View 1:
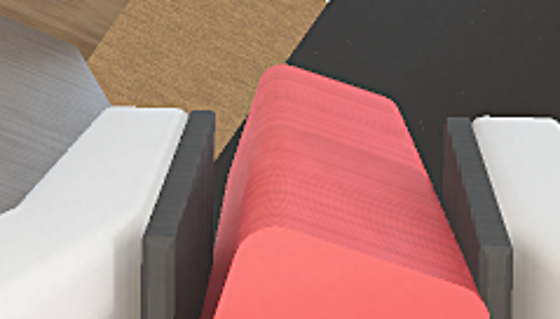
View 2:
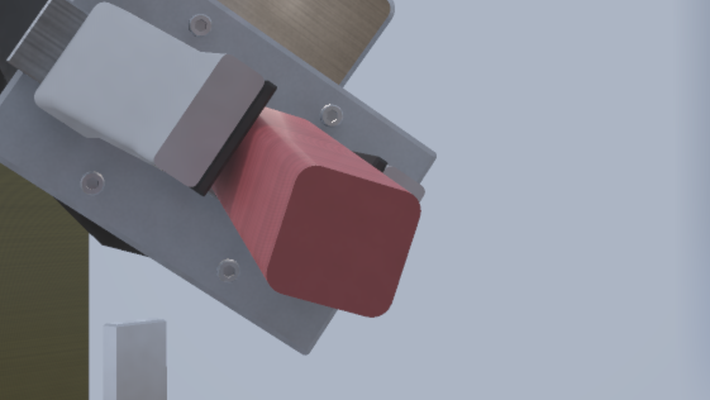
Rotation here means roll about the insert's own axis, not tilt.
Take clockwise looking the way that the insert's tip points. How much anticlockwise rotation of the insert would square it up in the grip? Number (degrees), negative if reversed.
+17

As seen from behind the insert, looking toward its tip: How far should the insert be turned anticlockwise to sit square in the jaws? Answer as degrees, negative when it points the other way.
+17

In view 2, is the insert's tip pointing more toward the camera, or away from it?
Toward

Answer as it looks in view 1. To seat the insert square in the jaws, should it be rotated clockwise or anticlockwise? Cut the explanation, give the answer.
Anticlockwise

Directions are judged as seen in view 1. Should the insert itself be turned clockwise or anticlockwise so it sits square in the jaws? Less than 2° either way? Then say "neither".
Anticlockwise
